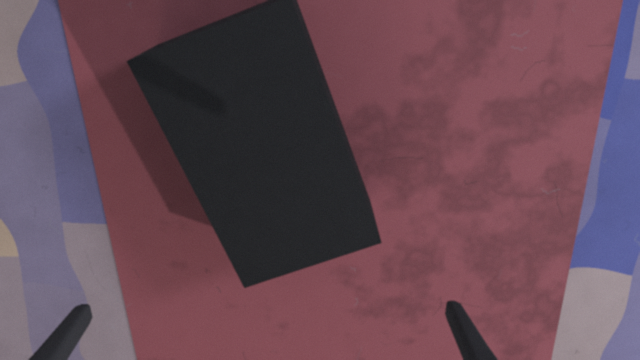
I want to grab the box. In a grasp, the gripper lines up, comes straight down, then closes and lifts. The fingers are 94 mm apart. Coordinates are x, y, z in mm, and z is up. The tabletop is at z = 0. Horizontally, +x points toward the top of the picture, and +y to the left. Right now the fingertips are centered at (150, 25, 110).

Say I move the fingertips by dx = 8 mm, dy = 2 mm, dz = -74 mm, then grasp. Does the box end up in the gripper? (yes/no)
yes

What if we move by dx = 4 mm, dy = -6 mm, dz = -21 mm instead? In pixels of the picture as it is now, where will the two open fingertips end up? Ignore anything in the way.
(137, 253) and (449, 251)

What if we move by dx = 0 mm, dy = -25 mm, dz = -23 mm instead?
(203, 262) and (507, 260)

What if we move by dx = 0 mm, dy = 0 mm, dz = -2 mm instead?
(93, 307) and (444, 304)

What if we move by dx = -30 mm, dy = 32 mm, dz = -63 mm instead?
(87, 274) and (321, 273)

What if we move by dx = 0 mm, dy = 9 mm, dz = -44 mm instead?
(114, 230) and (386, 228)

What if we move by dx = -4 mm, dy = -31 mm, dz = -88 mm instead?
(247, 187) and (464, 186)
